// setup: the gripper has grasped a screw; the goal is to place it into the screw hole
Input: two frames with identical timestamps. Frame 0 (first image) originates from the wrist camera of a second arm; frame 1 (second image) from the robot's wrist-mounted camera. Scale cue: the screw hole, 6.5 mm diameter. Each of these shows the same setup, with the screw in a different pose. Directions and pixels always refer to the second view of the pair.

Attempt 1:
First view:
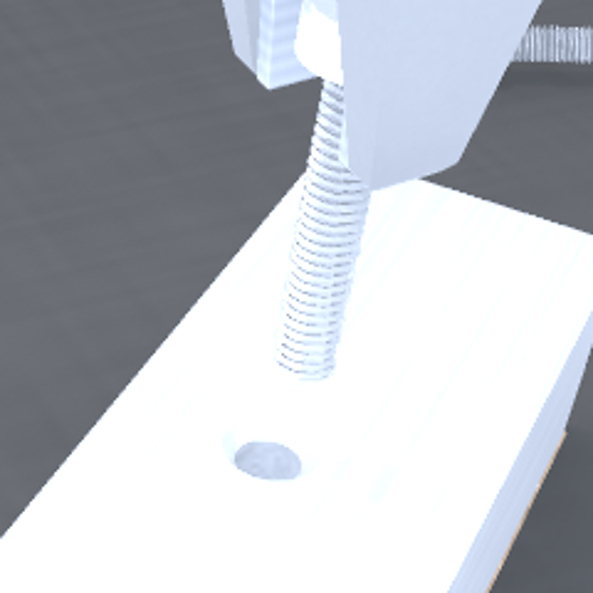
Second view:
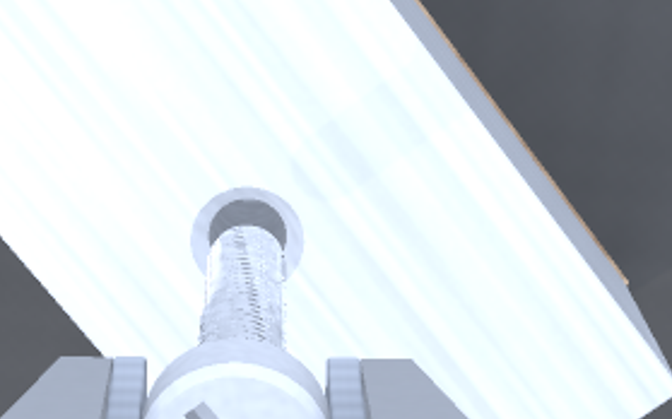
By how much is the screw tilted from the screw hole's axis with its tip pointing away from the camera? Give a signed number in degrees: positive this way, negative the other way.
0
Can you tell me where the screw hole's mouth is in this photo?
(247, 241)

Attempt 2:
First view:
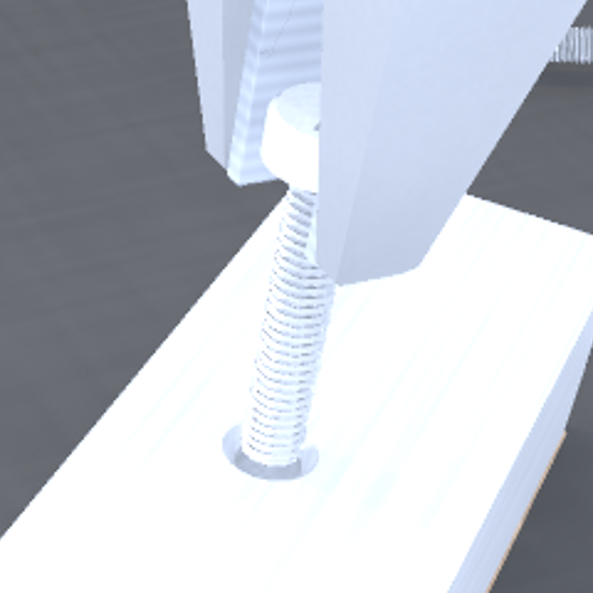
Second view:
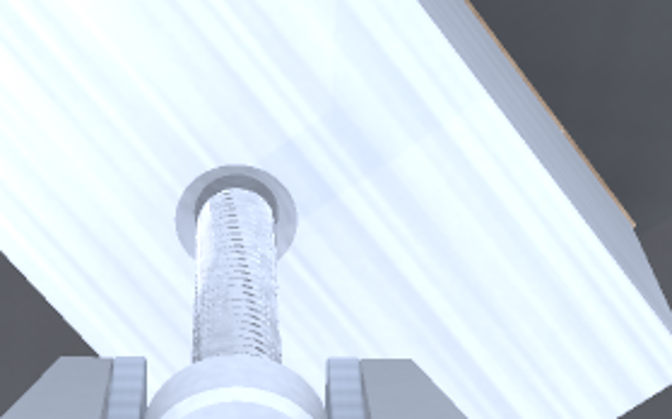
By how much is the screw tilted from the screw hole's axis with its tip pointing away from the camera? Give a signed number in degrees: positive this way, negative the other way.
0
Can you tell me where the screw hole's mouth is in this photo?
(236, 220)

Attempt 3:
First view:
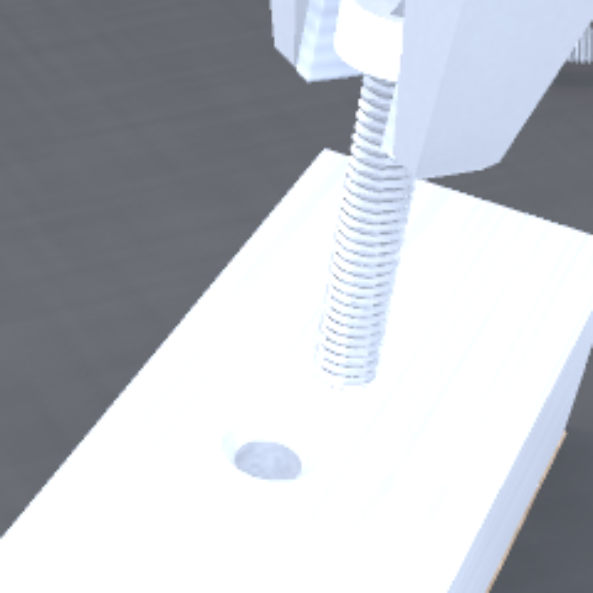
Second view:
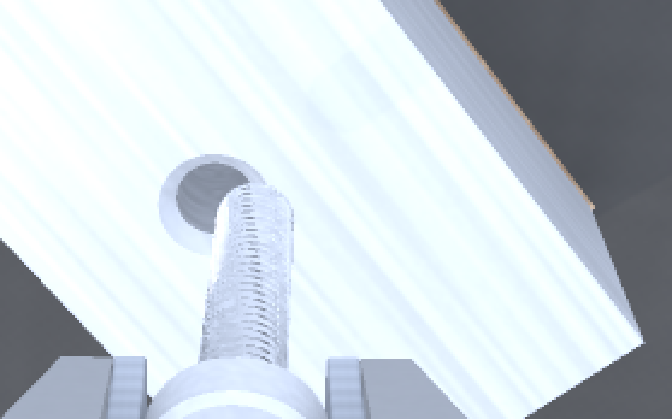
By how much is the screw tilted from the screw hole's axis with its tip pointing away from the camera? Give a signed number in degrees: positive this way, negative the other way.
0
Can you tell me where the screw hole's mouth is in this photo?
(215, 206)
